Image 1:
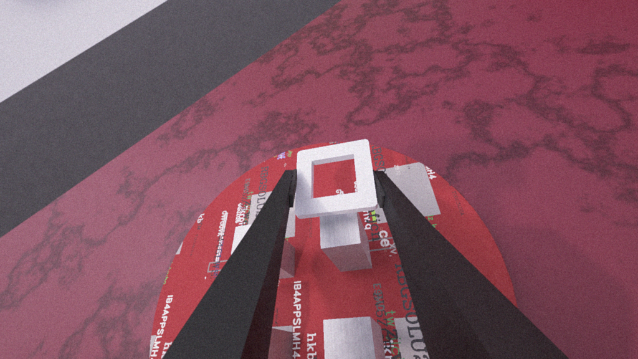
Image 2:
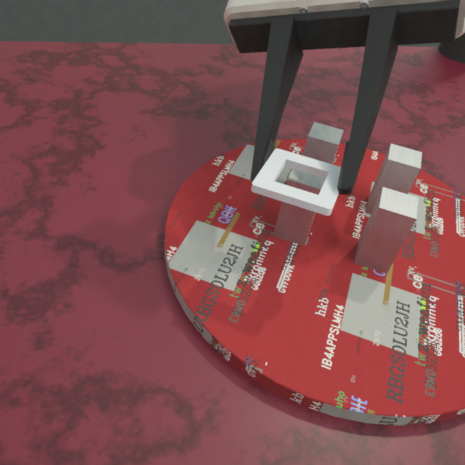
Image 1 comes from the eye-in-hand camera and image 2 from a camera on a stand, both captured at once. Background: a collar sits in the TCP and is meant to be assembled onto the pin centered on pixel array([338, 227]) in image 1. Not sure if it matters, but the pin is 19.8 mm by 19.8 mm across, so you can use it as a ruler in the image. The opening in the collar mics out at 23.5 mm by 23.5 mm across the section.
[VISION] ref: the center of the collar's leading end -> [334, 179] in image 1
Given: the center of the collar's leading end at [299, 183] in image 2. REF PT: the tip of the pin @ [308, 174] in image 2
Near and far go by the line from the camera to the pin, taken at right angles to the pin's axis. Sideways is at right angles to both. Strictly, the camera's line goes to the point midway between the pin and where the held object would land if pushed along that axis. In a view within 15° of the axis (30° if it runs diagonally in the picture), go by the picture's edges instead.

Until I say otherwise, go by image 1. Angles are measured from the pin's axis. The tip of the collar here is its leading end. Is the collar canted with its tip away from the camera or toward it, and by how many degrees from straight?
Tip away from the camera, 3°
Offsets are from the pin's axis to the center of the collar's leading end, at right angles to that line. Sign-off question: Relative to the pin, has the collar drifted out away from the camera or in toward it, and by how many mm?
Out away from the camera, 21.1 mm
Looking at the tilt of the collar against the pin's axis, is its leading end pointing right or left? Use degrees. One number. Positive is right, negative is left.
-1
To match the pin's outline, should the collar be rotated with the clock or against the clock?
against
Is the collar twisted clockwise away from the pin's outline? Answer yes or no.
Yes
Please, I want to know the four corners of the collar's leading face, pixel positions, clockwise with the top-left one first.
[300, 155], [368, 143], [378, 209], [297, 219]
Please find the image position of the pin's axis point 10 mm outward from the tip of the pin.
[334, 218]
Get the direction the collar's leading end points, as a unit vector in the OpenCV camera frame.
[0.26, 0.51, 0.82]
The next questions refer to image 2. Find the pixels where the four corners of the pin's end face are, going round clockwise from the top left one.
[296, 160], [329, 170], [322, 189], [287, 179]
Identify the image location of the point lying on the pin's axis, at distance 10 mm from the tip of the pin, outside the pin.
[312, 160]
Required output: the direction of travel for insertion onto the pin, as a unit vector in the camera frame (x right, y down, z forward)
[-0.12, 0.72, 0.69]
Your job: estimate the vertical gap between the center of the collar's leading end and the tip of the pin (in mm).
9.0 mm
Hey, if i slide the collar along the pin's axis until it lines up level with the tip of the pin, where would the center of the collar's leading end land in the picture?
[296, 196]
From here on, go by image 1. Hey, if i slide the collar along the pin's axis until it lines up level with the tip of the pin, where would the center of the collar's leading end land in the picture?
[338, 188]
